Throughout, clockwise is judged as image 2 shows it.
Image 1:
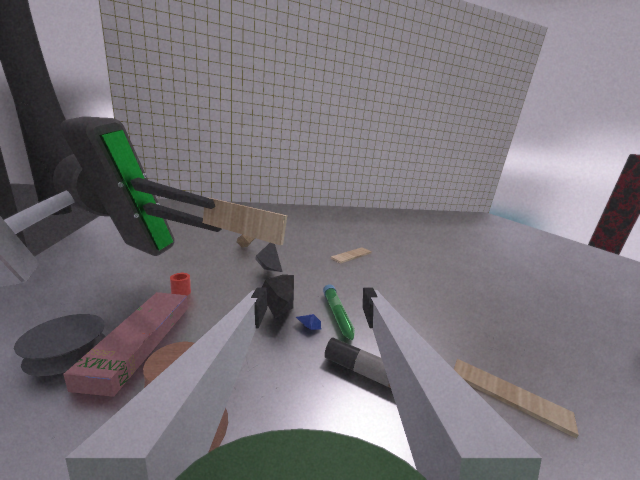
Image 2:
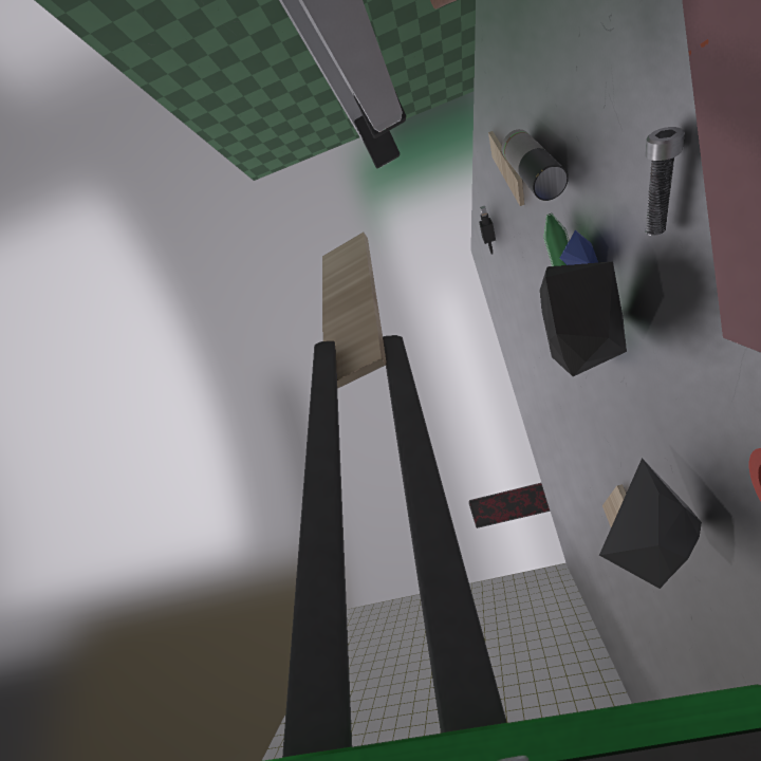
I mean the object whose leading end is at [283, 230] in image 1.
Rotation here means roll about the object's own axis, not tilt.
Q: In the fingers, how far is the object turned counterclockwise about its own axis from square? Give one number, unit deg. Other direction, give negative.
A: 28.1

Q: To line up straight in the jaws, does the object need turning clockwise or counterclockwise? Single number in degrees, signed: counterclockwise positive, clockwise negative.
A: -28.1
